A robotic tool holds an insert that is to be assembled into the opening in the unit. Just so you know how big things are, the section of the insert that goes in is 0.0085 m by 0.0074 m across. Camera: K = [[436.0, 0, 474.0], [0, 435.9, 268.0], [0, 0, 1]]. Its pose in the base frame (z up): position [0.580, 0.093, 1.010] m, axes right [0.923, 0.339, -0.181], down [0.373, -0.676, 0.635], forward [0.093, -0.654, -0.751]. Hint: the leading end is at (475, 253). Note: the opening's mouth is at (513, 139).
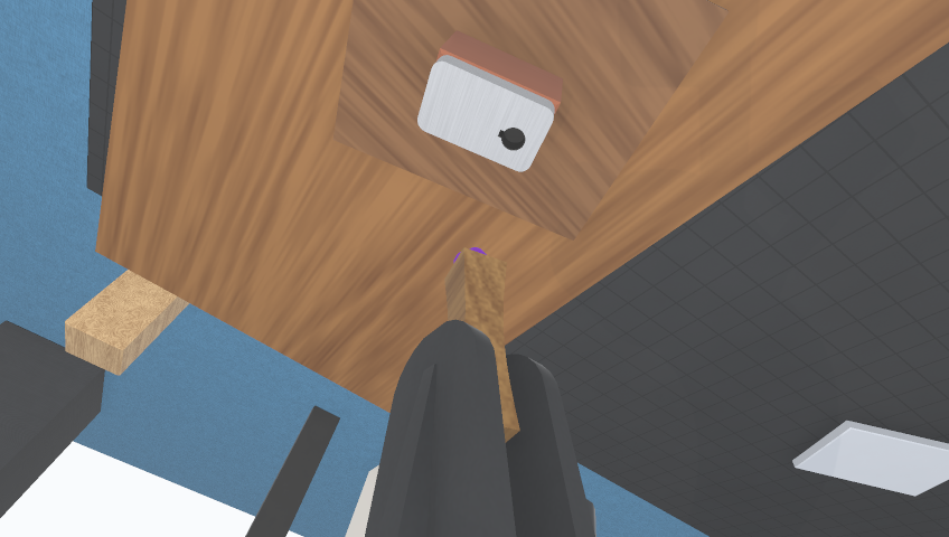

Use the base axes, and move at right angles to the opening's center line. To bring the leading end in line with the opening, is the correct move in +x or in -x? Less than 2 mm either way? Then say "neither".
neither
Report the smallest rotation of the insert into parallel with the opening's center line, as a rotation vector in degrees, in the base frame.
[0, -11, 0]
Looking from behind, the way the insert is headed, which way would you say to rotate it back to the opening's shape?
Counterclockwise.
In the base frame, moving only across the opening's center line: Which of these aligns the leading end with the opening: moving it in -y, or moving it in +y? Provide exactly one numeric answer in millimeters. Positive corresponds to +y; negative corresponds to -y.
3.0
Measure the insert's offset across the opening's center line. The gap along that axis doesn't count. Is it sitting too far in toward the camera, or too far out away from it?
Too far out away from it
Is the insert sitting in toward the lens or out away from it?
out
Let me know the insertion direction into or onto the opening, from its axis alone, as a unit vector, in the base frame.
[0.00, 0.00, -1.00]
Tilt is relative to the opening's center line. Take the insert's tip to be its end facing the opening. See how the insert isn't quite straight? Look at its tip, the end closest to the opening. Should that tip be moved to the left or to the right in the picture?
Right
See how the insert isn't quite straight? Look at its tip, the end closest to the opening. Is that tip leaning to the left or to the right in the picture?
Left
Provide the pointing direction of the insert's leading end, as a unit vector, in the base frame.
[-0.19, 0.00, -0.98]
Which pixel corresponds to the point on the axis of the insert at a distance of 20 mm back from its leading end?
(475, 320)
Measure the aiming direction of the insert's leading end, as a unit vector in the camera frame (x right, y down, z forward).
[0.00, -0.70, 0.72]
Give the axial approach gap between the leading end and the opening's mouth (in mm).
59.8 mm
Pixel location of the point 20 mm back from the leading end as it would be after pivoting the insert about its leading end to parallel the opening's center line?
(457, 314)
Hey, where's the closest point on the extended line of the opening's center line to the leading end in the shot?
(483, 246)
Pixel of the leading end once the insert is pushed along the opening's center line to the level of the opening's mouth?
(507, 145)
